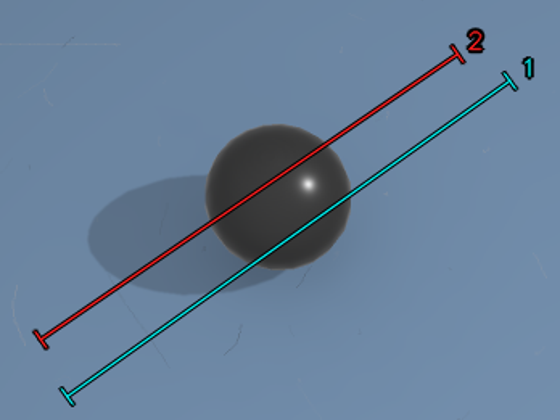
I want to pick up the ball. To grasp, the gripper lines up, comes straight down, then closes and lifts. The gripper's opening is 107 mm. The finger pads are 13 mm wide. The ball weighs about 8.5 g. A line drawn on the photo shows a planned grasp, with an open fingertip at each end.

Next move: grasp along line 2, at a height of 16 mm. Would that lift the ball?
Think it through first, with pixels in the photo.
Open fingertips: [40, 339] and [457, 54]
Way in: clear.
The fingers overlap it by 14 mm from their tips.
Width at the pads: 29 mm
Once gripped, the pads press on it about 10° from head-on.
Weight: about 8.5 g
Center of mass: [279, 197], 4 mm horizontally from the middle of where it's gripped
The pads can hold that.
Answer: Yes
